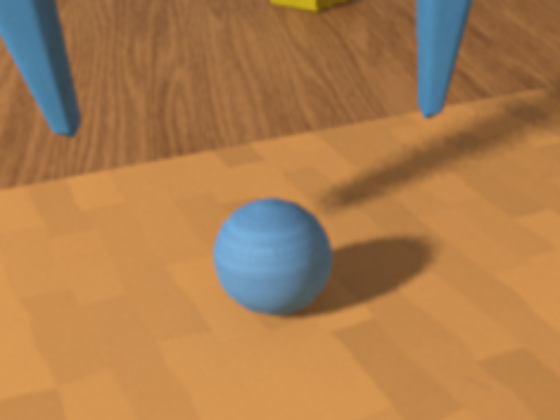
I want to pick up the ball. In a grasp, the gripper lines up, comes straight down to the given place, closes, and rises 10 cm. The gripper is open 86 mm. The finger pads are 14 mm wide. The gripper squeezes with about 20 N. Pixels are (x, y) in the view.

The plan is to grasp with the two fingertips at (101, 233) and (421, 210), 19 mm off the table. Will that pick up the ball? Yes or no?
No
